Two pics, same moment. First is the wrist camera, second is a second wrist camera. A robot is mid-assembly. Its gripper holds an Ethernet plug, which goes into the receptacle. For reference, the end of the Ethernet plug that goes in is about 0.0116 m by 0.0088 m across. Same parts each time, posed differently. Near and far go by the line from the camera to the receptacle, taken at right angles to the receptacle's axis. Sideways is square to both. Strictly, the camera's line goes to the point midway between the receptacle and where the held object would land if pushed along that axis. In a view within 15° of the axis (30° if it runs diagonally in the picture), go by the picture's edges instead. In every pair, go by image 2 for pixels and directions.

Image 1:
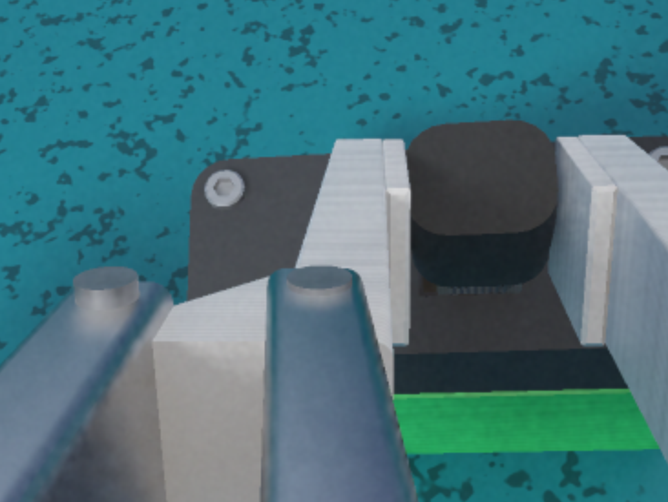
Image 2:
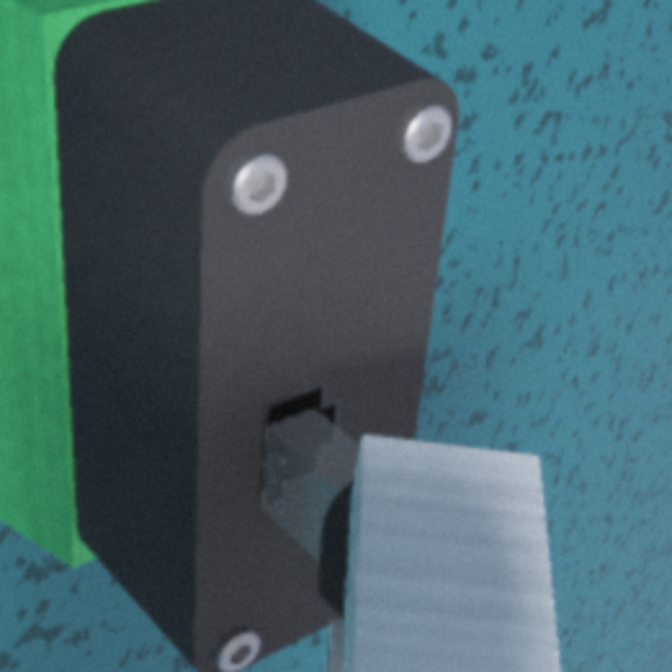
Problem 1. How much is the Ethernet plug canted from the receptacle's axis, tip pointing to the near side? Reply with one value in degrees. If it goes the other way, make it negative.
-2.3
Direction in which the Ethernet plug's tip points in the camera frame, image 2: [-0.63, -0.51, 0.58]

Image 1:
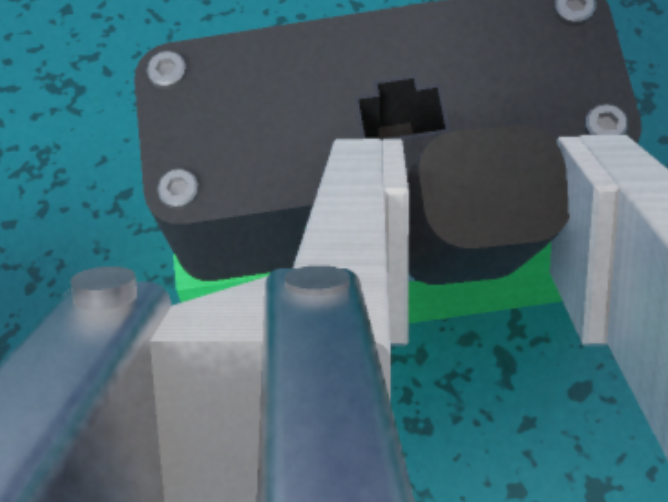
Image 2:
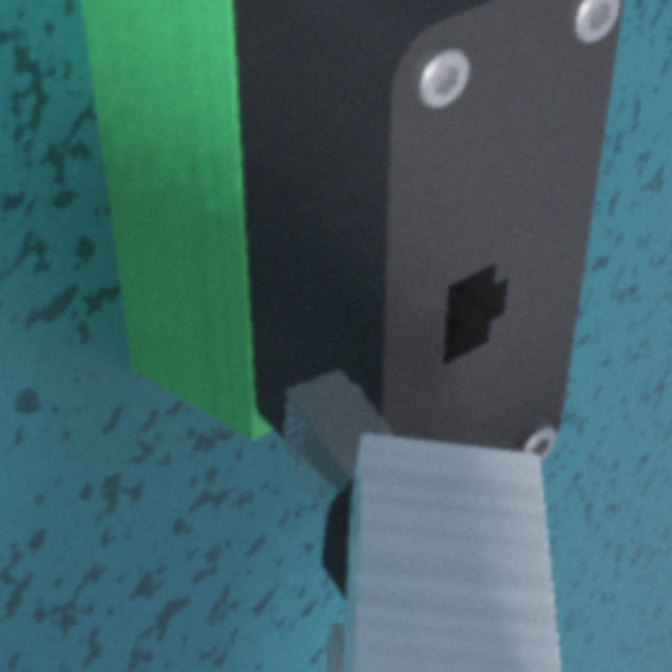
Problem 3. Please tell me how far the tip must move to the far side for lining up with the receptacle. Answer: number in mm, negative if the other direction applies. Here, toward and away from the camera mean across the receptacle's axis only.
12.9
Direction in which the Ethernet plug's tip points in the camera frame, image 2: [-0.52, -0.71, 0.48]

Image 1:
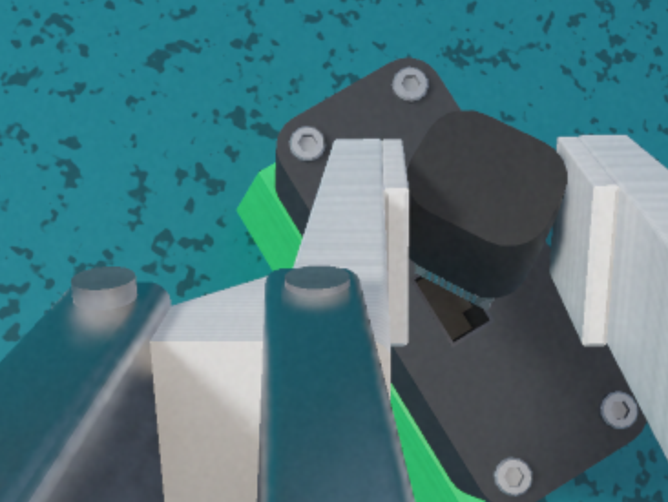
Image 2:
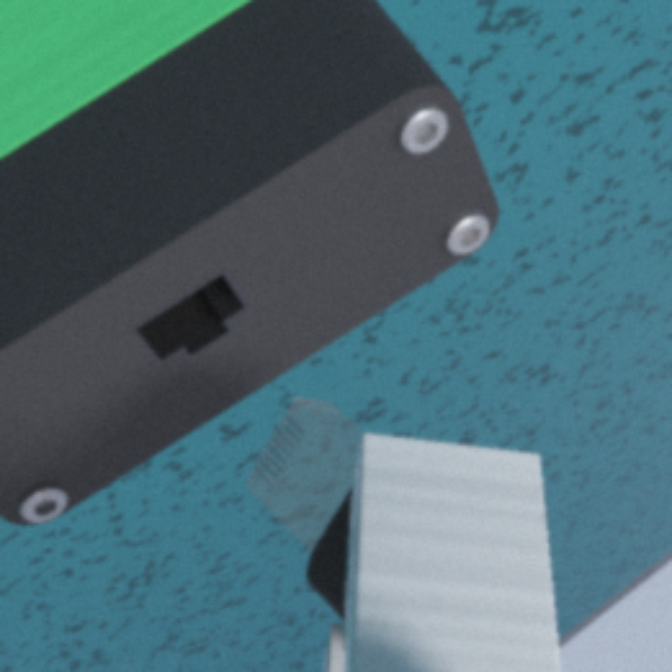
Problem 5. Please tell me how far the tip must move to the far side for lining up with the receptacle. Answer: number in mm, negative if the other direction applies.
2.5
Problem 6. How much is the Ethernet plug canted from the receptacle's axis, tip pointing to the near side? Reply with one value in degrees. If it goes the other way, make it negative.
-0.6
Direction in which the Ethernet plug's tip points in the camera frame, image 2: [-0.63, -0.58, 0.52]

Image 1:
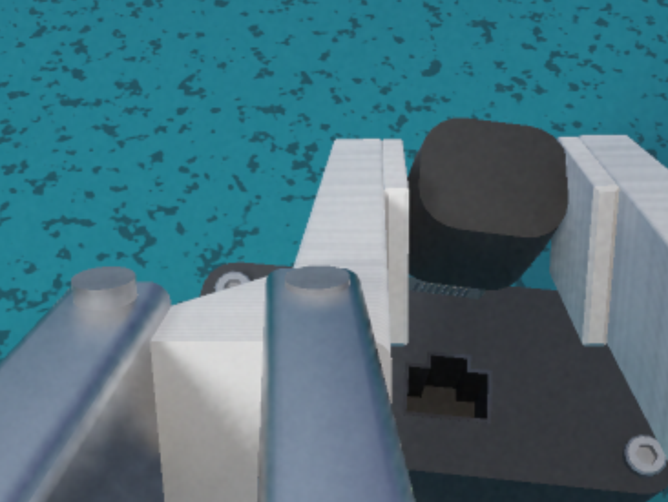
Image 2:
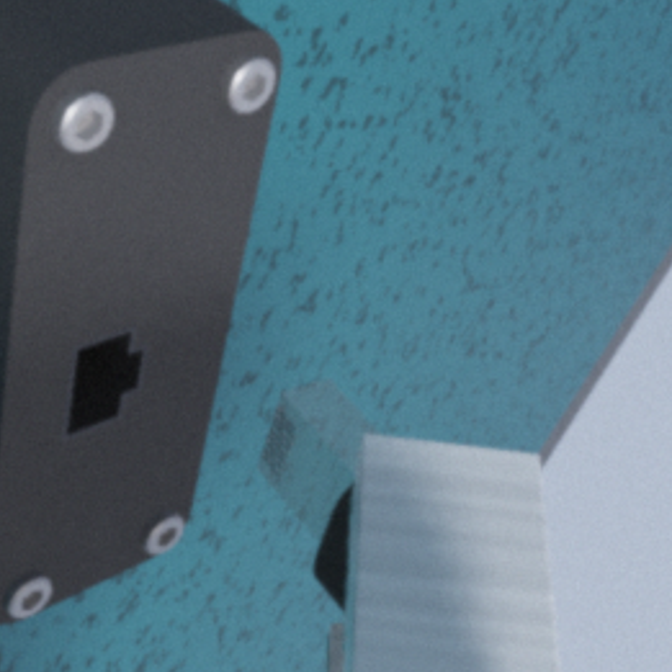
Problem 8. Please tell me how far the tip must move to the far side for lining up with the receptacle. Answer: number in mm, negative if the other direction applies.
-4.9
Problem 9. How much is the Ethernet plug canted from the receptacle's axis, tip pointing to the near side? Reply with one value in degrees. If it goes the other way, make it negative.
-0.8
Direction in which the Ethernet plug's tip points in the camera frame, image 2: [-0.60, -0.66, 0.44]

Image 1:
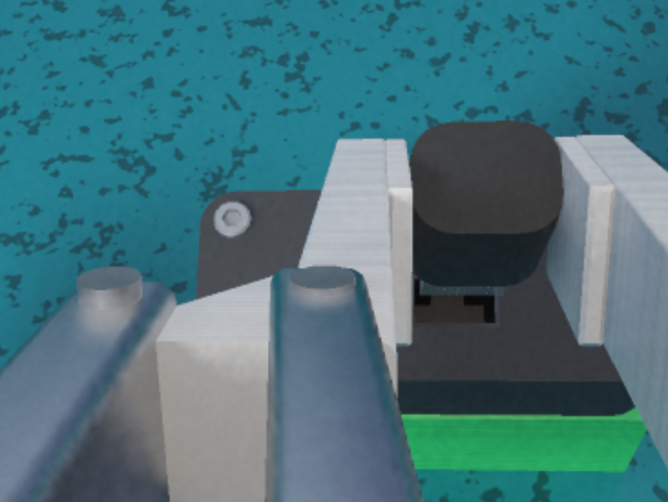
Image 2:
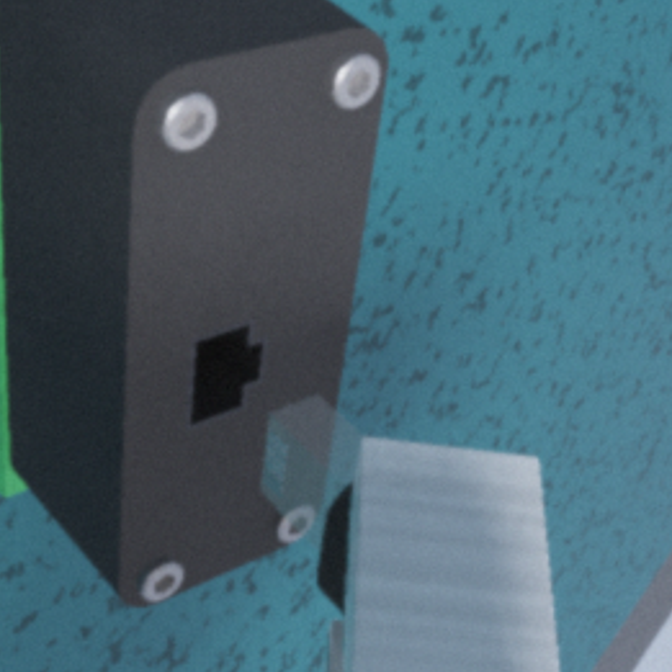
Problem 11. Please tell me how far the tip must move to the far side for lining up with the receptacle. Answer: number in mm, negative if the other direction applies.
0.0
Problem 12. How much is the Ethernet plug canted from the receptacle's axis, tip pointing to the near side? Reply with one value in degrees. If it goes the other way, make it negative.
0.0
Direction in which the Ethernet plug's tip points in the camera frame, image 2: [-0.63, -0.58, 0.52]
